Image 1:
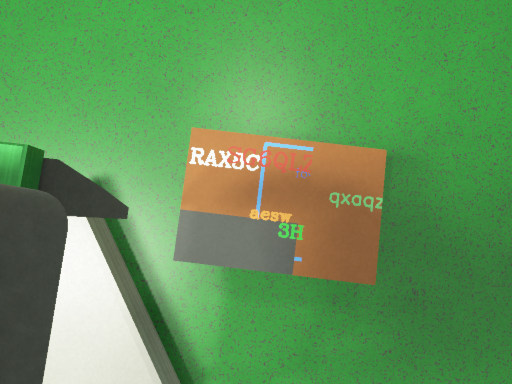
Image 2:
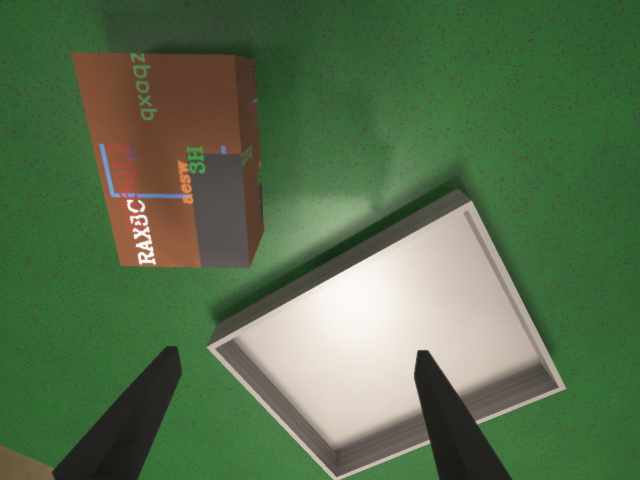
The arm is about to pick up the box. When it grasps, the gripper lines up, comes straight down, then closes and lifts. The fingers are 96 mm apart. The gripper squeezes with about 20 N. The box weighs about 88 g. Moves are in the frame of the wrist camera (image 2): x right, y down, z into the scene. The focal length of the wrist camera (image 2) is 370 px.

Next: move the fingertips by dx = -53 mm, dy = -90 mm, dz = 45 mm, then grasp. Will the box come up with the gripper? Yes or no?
Yes
